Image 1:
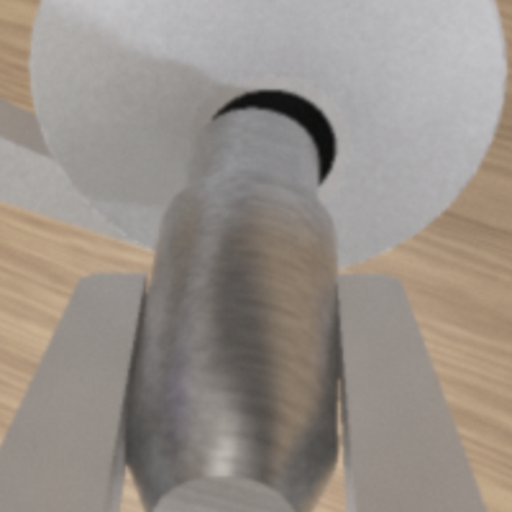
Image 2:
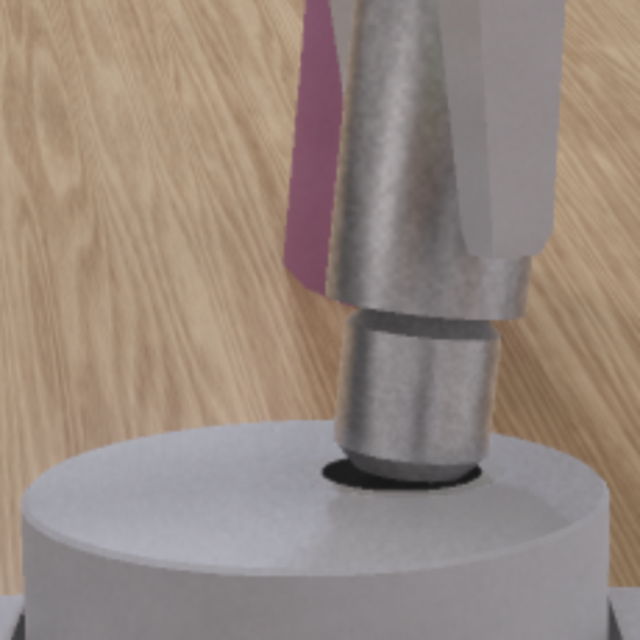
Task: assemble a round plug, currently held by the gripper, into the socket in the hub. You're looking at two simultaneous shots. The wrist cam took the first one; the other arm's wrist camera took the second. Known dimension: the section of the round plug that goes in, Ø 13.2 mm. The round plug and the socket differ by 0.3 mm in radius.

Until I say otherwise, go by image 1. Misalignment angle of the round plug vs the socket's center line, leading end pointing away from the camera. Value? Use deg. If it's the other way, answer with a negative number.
-6
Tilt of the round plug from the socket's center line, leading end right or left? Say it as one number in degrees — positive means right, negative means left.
1
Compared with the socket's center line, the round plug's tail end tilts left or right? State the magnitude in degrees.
1° left
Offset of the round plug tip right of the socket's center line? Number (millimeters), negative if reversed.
-1.6
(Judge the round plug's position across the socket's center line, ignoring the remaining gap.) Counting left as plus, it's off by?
1.6 mm
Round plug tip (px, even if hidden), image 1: (254, 150)
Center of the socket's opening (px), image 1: (270, 147)
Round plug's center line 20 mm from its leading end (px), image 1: (244, 286)
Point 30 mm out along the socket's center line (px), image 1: (264, 335)
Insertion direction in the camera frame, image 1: [-0.01, -0.37, 0.93]
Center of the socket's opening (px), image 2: (401, 471)
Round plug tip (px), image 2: (408, 468)
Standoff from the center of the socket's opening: 0.7 mm
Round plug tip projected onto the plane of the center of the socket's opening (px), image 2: (408, 475)
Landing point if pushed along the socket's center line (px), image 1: (254, 147)
